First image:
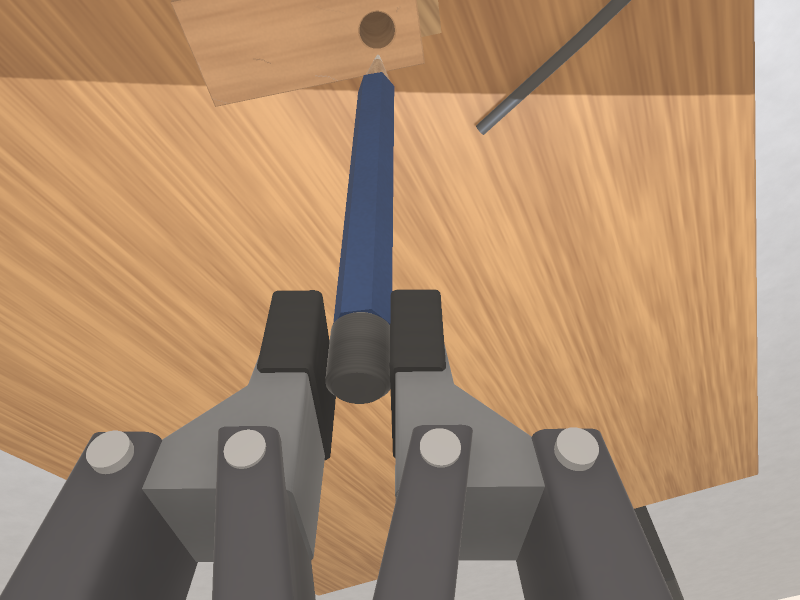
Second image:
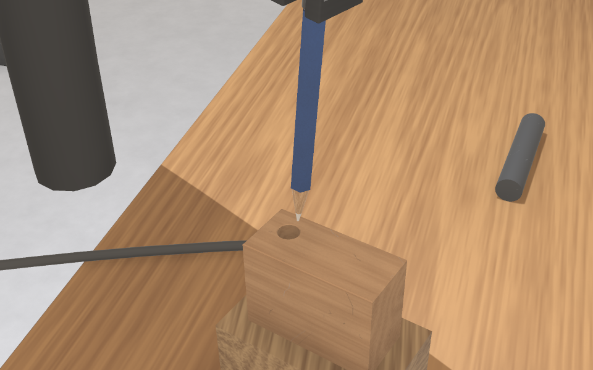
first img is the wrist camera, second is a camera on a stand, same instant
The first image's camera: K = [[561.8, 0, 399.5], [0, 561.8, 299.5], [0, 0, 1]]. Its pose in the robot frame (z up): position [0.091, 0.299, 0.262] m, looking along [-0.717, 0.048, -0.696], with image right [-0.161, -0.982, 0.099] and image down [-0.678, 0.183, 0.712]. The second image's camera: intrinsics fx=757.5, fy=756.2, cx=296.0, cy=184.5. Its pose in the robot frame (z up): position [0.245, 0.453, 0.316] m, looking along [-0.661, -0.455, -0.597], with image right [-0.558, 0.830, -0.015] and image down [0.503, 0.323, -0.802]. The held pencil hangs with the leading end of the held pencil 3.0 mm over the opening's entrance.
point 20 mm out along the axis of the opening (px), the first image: (382,59)
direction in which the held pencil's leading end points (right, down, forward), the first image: [0.00, -0.72, 0.70]
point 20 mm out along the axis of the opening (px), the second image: (287,197)
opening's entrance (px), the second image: (288,231)
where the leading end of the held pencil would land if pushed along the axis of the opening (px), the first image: (377,52)

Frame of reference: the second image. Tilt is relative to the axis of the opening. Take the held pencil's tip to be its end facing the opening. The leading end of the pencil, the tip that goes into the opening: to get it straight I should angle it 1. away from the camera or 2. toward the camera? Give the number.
2

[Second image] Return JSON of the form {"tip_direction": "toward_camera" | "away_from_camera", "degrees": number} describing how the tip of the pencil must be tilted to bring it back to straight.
{"tip_direction": "toward_camera", "degrees": 3.7}
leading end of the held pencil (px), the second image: (297,220)
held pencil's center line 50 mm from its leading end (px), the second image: (304,133)

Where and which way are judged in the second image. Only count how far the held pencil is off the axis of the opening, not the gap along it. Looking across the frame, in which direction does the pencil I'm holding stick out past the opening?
To the right.

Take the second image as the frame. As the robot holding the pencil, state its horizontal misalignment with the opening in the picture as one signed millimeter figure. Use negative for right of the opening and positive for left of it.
-4.4 mm

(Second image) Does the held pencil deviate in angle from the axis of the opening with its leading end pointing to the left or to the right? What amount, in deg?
left, 4.1 deg

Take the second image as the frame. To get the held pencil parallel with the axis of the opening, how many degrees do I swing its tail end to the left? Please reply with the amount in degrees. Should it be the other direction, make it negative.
4.1
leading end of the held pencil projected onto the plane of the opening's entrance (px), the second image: (298,225)
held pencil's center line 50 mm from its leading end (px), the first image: (372,144)
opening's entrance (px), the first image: (377,31)
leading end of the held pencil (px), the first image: (378,56)

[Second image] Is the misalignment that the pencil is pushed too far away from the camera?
Yes

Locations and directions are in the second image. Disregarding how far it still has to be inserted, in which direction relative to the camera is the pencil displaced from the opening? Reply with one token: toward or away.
away
